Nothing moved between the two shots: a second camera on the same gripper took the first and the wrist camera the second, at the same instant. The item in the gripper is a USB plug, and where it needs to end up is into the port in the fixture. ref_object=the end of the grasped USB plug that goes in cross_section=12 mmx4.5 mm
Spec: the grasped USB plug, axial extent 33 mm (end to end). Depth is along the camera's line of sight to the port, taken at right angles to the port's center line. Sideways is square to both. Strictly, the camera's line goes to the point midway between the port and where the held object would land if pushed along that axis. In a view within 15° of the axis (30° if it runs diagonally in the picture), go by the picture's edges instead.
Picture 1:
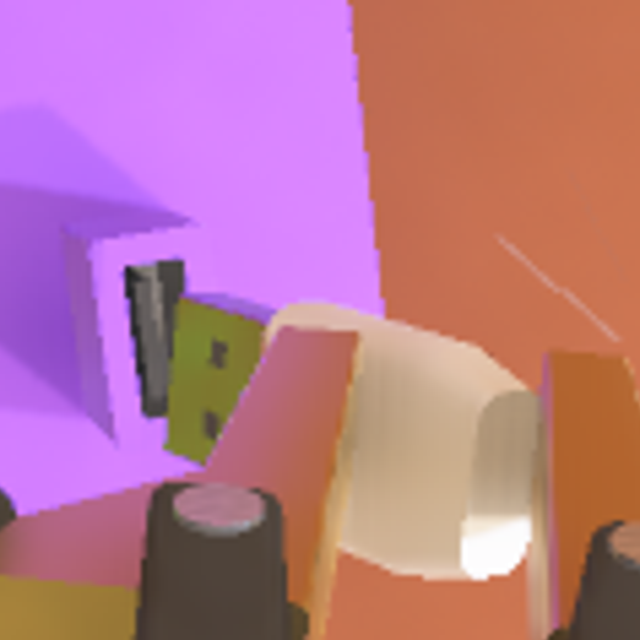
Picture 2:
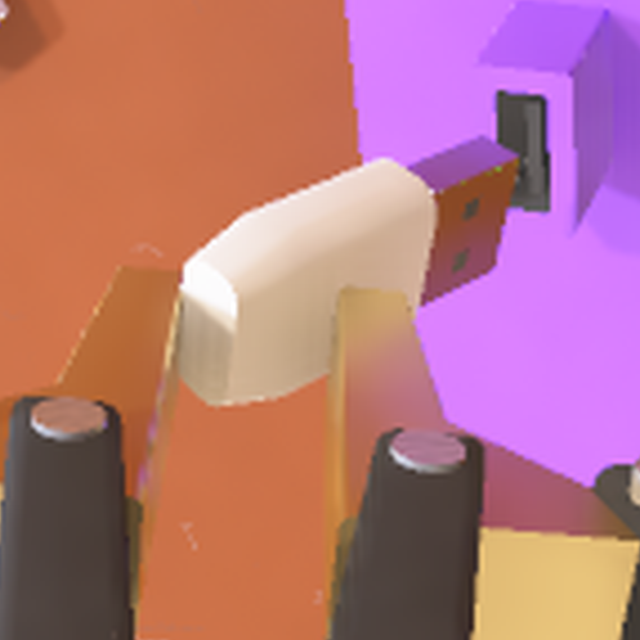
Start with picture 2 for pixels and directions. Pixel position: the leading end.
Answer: (489, 203)
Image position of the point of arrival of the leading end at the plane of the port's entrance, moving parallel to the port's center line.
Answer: (524, 144)
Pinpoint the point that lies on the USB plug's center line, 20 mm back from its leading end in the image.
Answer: (327, 277)
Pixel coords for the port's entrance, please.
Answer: (523, 152)
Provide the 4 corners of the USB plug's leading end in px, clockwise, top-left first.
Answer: (483, 132), (522, 156), (495, 271), (458, 246)
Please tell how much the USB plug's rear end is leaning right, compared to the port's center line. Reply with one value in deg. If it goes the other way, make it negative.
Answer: -24
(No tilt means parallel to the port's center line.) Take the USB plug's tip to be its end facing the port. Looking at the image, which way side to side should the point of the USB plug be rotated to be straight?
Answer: Left
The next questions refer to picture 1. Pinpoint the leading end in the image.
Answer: (192, 371)
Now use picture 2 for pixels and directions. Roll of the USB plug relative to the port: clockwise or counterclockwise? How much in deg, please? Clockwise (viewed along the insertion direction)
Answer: 12 degrees clockwise
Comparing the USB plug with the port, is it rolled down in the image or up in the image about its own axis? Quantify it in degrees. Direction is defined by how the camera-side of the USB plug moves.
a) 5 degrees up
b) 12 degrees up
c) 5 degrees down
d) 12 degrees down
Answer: d
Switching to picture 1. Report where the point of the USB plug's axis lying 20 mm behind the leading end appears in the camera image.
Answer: (368, 435)
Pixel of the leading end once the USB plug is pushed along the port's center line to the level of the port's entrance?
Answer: (163, 349)
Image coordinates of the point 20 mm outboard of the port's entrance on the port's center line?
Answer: (221, 381)
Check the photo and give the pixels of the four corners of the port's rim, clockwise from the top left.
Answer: (121, 266), (183, 256), (204, 410), (143, 421)
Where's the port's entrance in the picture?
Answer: (163, 339)
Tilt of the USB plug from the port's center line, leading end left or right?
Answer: left
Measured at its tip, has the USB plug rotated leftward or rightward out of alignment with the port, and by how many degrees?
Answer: Leftward, 23°
